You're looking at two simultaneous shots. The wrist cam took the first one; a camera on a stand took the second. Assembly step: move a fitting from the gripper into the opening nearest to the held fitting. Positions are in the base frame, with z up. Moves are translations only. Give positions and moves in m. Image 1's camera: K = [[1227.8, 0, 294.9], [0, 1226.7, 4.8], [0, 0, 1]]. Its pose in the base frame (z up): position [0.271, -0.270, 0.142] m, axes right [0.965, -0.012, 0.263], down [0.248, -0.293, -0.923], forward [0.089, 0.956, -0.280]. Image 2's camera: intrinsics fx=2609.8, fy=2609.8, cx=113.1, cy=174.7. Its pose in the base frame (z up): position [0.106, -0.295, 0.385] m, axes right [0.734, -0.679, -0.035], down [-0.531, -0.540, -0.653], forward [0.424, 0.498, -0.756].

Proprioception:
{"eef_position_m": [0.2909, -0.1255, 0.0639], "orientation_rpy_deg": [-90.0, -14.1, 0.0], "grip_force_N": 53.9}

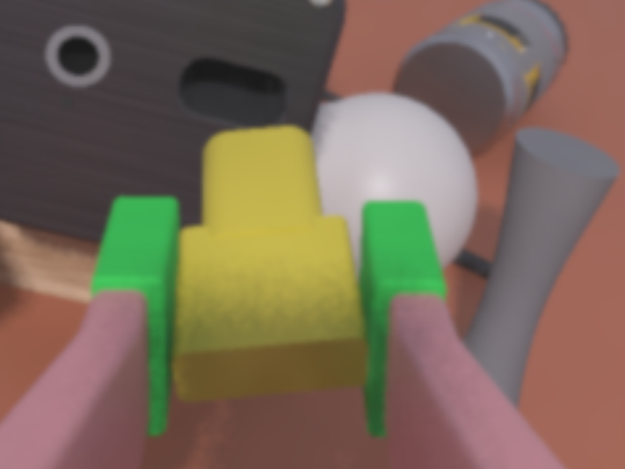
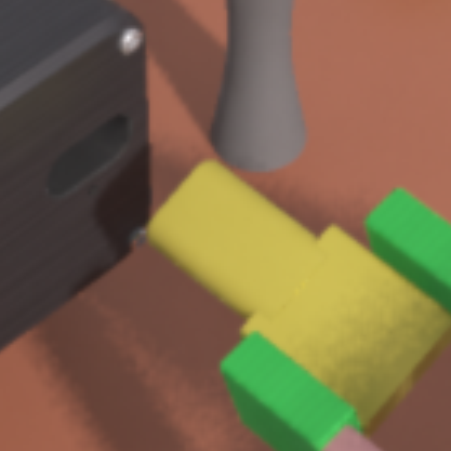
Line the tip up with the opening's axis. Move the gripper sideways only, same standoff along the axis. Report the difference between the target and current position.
[-0.0052, 0.0000, 0.0024]
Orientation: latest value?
[-90.0, -14.1, 0.0]
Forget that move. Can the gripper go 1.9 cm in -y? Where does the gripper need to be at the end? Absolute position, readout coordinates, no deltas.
[0.2909, -0.1445, 0.0639]
